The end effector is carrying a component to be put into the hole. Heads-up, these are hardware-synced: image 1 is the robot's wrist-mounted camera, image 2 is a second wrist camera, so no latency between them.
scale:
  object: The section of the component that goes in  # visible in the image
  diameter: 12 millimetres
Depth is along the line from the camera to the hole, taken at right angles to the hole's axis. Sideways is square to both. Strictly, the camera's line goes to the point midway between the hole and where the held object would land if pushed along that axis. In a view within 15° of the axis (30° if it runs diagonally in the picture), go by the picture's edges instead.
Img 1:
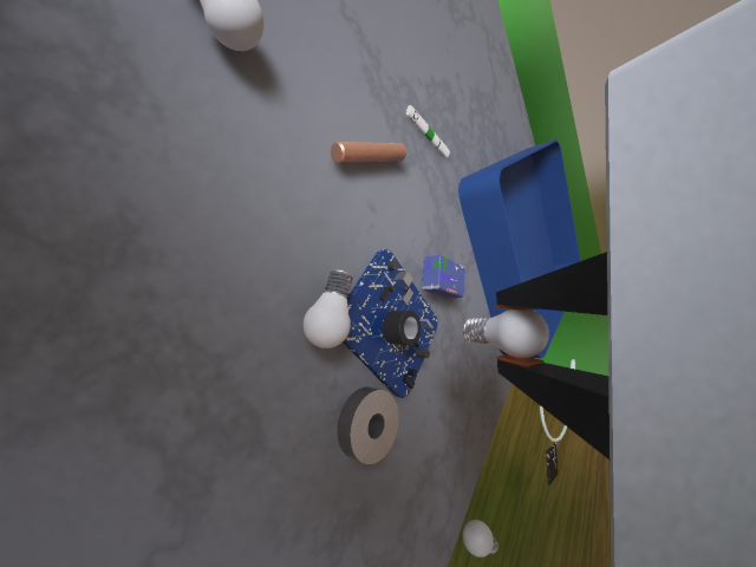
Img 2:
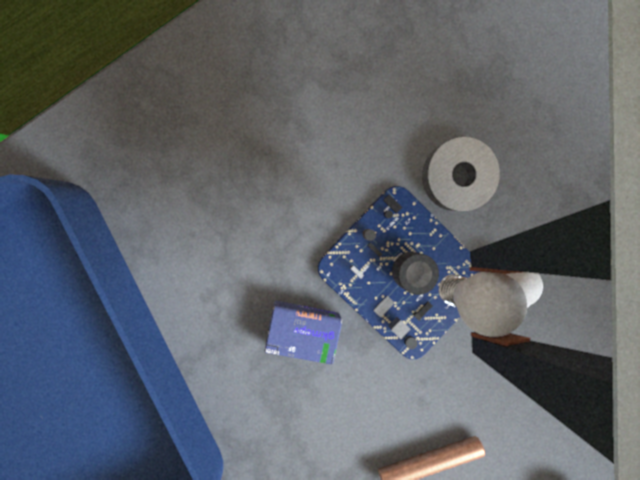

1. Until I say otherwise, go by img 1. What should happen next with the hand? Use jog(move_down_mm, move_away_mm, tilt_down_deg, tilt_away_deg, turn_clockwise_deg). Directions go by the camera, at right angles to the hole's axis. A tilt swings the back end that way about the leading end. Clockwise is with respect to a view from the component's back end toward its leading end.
jog(0.0, 1.2, 0, 7, 0)
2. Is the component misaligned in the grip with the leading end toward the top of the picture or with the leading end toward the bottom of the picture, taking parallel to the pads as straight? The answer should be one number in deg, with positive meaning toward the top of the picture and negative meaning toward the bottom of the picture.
-4
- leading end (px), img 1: (469, 330)
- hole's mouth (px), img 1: (411, 328)
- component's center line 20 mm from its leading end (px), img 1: (508, 331)
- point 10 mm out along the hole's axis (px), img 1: (425, 328)
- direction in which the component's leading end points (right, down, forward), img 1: [-0.64, 0.08, 0.77]
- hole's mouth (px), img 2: (419, 274)
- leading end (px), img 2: (451, 288)
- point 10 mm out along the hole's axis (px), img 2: (426, 277)
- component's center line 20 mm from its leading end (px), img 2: (481, 299)
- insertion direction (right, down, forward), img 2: [-0.08, -0.06, 0.99]
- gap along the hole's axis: 37 mm
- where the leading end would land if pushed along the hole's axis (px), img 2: (421, 274)
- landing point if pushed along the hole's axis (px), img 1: (409, 328)
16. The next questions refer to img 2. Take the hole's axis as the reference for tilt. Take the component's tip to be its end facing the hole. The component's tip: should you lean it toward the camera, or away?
away
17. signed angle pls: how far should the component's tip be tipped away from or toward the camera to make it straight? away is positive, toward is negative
+7°
